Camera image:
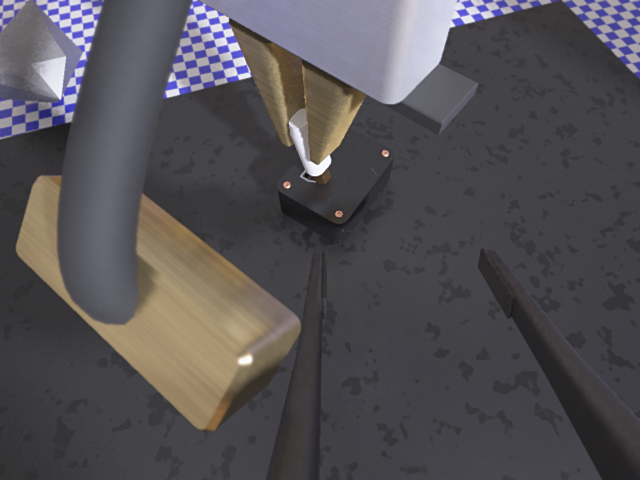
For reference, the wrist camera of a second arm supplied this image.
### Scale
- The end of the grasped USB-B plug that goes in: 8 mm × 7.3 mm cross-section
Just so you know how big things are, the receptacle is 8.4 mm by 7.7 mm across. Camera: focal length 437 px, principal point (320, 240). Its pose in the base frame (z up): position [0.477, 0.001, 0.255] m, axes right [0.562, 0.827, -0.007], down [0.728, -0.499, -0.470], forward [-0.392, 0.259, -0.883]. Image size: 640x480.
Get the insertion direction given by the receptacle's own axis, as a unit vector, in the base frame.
[0.00, 0.00, -1.00]

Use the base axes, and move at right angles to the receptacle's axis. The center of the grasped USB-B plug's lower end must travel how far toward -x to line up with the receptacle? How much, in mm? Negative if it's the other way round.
7

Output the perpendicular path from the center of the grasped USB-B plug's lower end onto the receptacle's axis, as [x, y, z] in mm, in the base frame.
[-7.3, -2.8, 0.0]

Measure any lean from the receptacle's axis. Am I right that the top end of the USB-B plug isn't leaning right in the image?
Yes

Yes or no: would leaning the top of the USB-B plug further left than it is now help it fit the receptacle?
no

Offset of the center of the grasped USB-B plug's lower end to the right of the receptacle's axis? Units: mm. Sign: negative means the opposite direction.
6

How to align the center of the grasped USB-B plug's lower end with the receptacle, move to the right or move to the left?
Left

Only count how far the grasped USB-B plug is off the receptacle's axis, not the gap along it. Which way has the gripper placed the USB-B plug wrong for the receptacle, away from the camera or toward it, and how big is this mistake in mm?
Toward the camera, 5 mm.

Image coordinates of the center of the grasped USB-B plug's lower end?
(323, 178)

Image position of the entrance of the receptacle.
(311, 174)

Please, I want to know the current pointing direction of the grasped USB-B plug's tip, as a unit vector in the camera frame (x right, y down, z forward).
[0.22, 0.46, 0.86]

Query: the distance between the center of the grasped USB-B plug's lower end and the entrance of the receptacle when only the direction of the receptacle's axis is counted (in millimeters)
2

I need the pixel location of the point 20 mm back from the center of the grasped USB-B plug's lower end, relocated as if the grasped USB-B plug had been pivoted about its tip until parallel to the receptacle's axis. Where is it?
(323, 155)

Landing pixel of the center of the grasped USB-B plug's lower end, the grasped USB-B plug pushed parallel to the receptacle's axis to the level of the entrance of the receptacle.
(323, 180)
